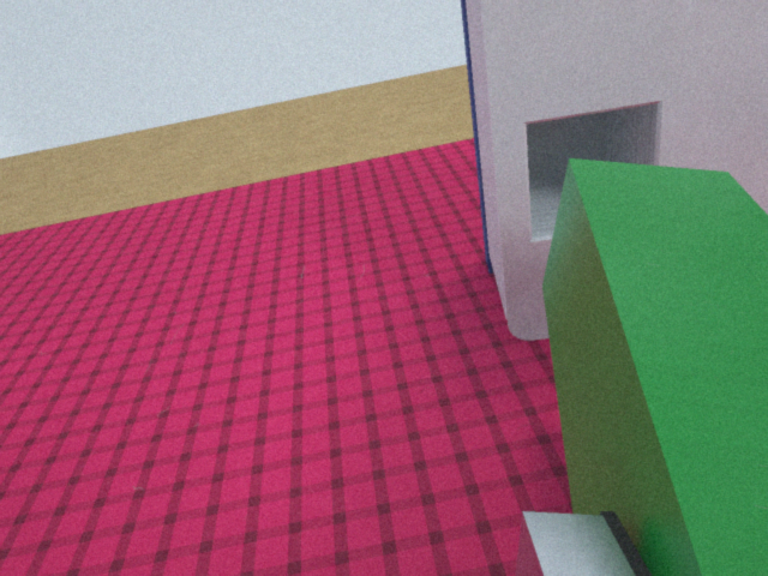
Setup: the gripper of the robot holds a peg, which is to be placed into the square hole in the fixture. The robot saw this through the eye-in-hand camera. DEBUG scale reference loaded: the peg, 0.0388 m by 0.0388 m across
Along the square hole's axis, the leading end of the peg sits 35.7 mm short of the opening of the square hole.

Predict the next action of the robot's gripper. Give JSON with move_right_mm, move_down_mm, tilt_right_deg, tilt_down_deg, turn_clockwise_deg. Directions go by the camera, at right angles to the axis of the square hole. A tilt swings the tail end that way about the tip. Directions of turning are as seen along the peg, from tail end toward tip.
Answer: {"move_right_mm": -0.7, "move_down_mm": -3.4, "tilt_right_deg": 7, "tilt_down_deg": -2, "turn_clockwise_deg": -12}

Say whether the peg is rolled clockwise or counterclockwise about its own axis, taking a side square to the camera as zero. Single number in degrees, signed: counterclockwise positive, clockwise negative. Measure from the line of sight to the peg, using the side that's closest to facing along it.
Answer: -33
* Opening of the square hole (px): [591, 175]
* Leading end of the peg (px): [627, 233]
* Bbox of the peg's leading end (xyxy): [542, 158, 728, 301]
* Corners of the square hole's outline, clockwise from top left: [526, 125], [659, 104], [652, 222], [532, 239]
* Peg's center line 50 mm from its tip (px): [675, 345]
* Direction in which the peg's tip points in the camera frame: [0.15, -0.52, 0.84]
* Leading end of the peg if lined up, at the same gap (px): [627, 221]
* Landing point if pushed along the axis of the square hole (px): [592, 186]
